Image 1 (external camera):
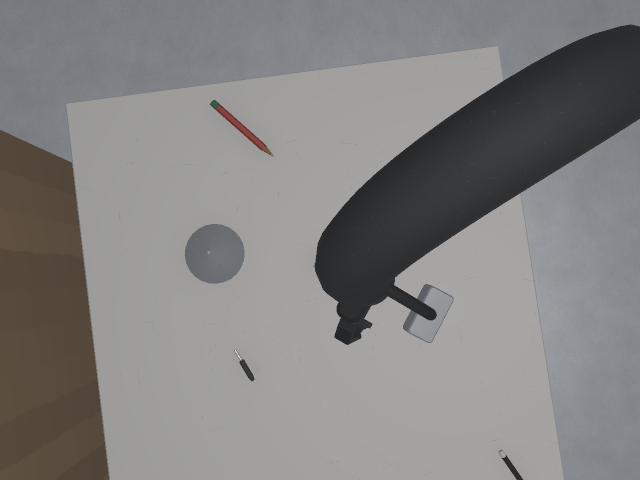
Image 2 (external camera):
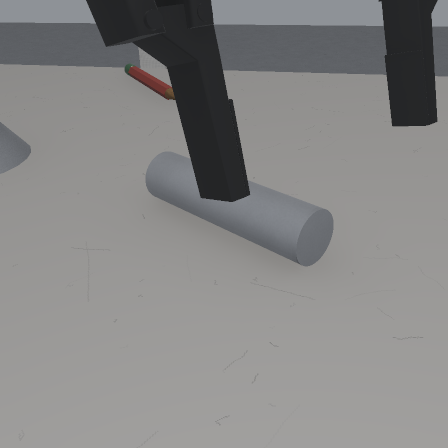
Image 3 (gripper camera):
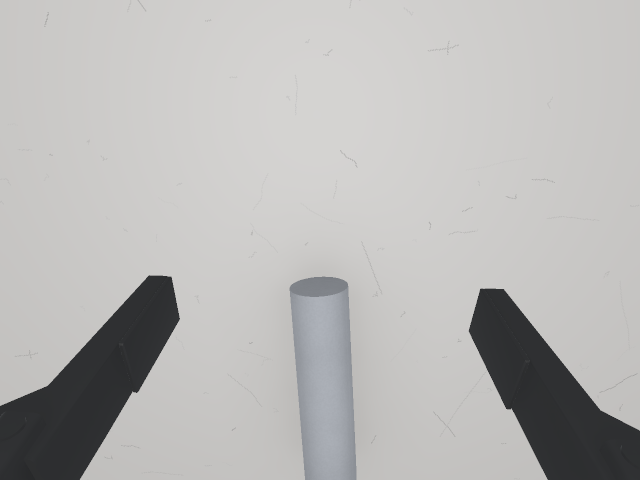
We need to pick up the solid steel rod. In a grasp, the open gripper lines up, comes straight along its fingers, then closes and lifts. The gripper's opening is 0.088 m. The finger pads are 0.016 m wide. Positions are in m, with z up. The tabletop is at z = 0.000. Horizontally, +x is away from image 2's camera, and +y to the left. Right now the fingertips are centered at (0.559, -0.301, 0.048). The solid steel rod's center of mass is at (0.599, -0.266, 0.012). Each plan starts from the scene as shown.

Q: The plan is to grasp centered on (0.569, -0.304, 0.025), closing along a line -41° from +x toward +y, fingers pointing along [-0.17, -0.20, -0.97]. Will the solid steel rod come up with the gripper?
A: No

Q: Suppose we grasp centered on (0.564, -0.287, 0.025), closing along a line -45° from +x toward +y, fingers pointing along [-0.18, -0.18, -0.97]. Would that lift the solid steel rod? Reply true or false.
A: false

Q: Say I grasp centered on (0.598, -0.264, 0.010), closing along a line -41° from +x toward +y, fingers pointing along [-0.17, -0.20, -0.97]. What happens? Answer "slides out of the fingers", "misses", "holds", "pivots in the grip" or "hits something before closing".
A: holds

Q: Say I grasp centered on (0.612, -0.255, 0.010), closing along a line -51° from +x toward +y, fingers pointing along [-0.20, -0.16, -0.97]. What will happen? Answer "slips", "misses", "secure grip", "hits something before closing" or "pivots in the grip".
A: secure grip

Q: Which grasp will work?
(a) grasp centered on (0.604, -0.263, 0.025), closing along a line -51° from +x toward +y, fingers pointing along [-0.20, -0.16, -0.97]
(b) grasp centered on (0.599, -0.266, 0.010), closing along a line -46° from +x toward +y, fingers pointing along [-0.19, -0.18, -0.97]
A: (b)

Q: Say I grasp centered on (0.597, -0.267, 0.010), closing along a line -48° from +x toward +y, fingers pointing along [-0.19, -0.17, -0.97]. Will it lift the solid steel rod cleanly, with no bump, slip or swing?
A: Yes

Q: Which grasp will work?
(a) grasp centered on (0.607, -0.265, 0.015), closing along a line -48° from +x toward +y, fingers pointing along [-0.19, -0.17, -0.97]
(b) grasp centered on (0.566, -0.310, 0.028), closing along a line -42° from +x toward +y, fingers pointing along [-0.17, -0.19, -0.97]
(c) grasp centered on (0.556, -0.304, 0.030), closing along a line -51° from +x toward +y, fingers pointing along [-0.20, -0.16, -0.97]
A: (a)

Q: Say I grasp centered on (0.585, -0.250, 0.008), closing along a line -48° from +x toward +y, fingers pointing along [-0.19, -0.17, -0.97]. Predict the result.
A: It's held firmly, and lifts cleanly.
